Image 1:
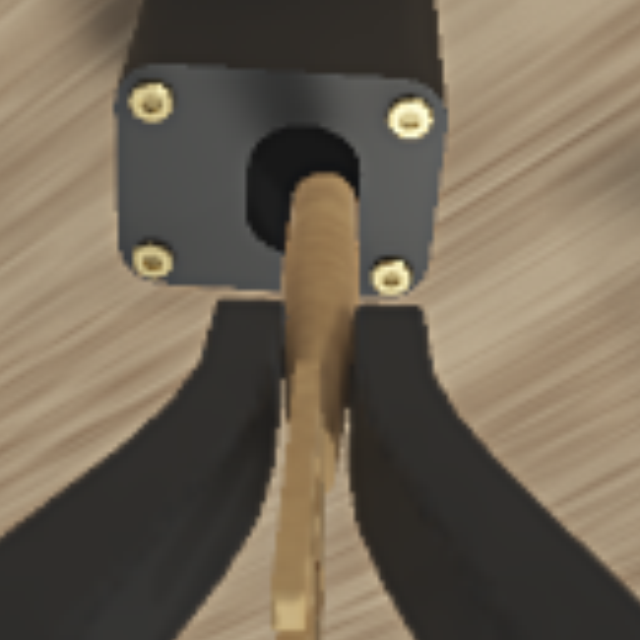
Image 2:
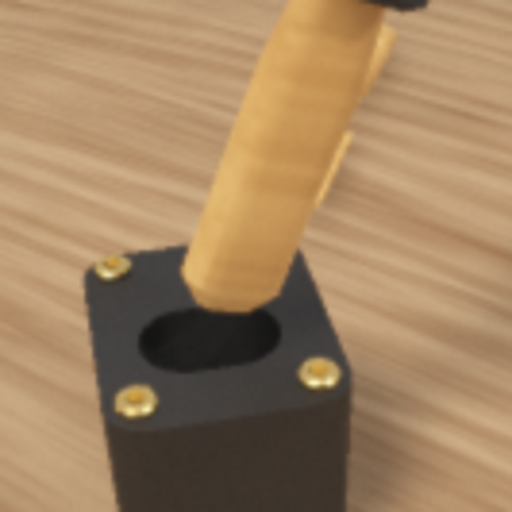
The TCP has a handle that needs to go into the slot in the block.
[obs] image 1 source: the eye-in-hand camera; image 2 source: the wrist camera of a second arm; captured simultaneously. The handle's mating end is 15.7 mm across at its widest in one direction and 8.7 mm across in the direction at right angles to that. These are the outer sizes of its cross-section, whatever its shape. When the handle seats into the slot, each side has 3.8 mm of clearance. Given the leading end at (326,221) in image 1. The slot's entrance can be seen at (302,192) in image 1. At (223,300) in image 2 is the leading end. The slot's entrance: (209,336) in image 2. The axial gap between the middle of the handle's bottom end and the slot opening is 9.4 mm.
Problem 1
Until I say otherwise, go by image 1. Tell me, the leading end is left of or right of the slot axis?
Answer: Right

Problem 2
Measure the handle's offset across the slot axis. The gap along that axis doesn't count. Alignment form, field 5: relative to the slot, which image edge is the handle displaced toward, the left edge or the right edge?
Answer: Right edge

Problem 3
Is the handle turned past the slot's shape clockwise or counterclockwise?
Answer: counterclockwise

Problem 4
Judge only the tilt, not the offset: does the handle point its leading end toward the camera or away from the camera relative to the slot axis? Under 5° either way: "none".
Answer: Away

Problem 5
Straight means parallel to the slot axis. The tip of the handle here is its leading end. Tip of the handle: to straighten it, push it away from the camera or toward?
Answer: Toward

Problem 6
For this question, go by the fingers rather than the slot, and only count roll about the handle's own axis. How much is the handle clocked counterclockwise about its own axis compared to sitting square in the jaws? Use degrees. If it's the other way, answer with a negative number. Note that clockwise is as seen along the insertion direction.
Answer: 5
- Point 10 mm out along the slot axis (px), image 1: (299,234)
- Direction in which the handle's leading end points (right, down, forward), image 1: [0.11, -0.20, 0.97]
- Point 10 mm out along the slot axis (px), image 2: (206,286)
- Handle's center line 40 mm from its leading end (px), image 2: (314,66)
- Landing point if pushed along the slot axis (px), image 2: (225,348)
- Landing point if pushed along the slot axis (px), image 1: (327,183)

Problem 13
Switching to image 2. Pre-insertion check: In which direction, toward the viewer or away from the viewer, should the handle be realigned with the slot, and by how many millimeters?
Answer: Away from the viewer, 3.3 mm

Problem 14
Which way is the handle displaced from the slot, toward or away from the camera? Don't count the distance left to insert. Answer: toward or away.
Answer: toward
